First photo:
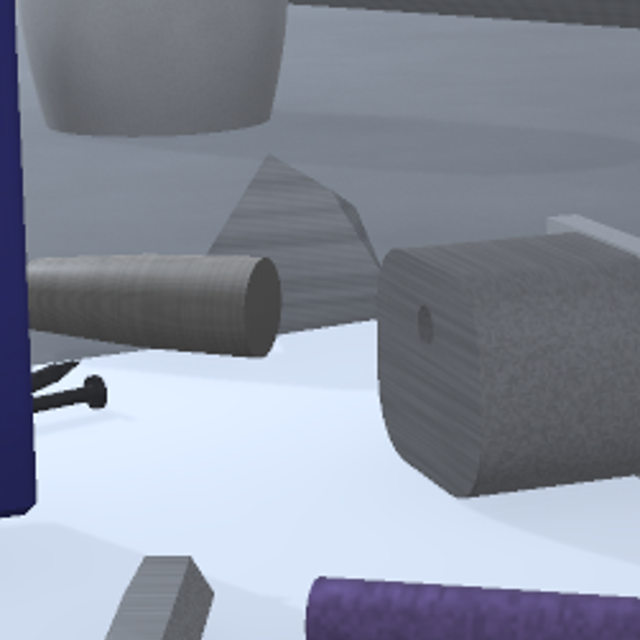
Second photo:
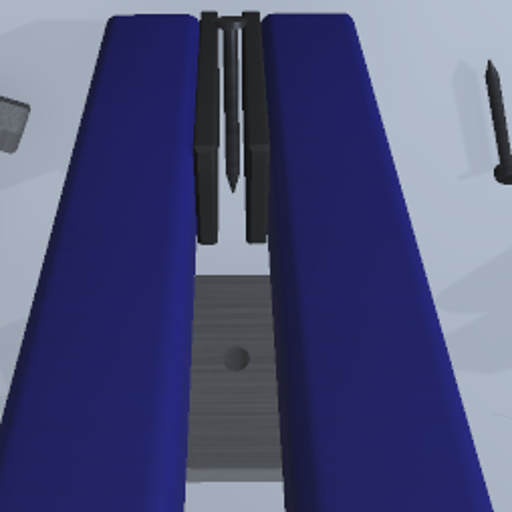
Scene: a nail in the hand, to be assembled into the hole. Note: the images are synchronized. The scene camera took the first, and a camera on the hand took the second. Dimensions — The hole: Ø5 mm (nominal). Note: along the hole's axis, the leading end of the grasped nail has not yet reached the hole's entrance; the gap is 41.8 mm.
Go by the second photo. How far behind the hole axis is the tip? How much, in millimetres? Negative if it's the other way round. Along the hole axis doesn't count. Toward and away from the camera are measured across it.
-0.2
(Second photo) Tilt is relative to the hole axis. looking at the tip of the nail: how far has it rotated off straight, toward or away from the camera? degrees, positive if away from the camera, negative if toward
-19.1°
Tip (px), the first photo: (80, 361)
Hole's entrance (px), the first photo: (425, 326)
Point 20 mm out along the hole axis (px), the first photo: (264, 343)
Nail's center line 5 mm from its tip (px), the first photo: (39, 379)
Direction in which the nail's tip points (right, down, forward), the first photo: [0.88, -0.40, 0.25]
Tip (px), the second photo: (233, 192)
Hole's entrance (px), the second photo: (235, 358)
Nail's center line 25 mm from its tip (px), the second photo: (230, 27)
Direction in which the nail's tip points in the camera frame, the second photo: [0.02, 0.96, 0.27]
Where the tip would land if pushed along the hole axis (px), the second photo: (234, 359)
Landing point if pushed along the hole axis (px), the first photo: (426, 324)
